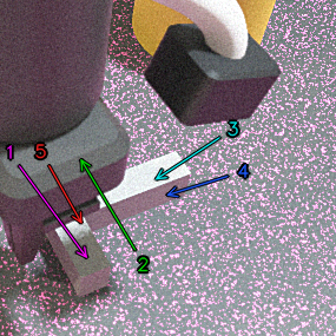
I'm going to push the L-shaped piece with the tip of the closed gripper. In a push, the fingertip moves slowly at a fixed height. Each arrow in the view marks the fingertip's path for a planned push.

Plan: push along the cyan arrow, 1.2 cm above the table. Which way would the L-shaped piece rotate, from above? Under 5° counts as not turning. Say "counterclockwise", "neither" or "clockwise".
neither
